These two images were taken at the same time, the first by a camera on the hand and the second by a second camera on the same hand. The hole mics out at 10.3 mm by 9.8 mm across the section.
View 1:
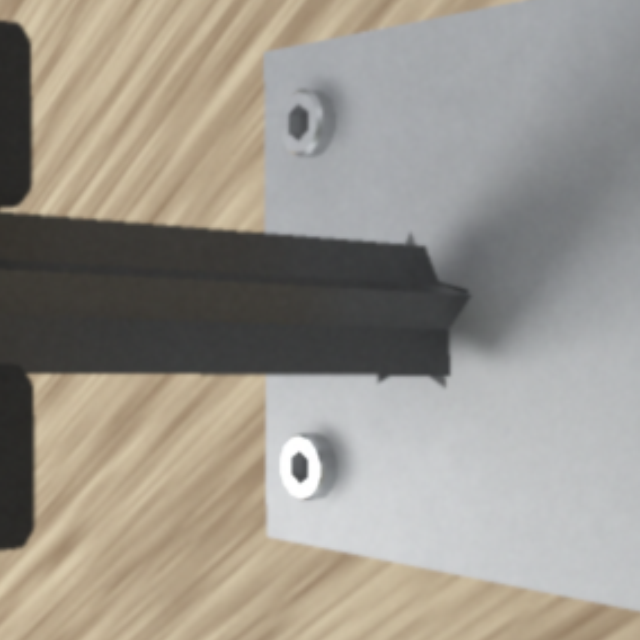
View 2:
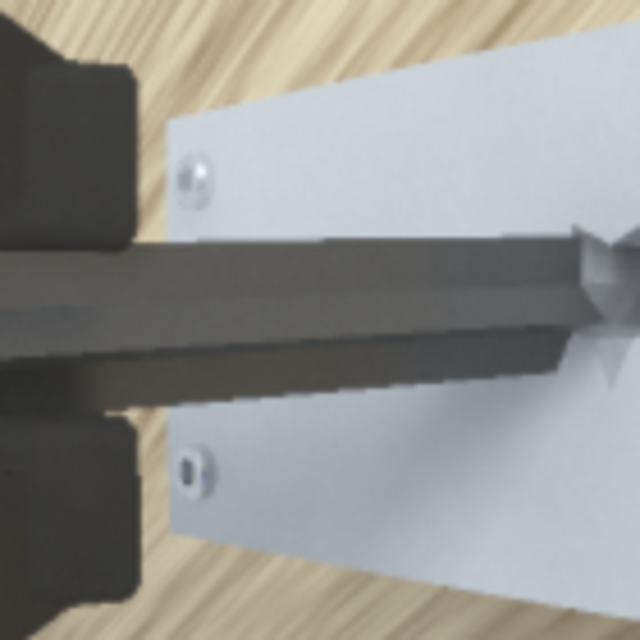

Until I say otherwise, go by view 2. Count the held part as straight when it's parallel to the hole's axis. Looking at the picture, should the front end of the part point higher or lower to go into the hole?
lower
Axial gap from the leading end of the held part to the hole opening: 2 mm
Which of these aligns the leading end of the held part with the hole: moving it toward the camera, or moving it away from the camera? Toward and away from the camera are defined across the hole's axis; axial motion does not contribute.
Toward
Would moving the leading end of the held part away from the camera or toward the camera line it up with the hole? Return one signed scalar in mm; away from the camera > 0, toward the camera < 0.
-3
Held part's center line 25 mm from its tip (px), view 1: [66, 302]
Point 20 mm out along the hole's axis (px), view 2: [327, 291]
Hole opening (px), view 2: [611, 296]
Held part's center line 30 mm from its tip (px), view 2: [92, 320]
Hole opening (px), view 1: [410, 316]
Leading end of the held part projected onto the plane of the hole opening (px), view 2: [575, 298]
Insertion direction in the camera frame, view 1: [0.77, -0.02, 0.64]
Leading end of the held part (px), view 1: [425, 316]
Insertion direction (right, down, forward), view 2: [0.77, -0.02, 0.63]
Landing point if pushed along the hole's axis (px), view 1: [443, 316]
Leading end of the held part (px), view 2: [556, 298]
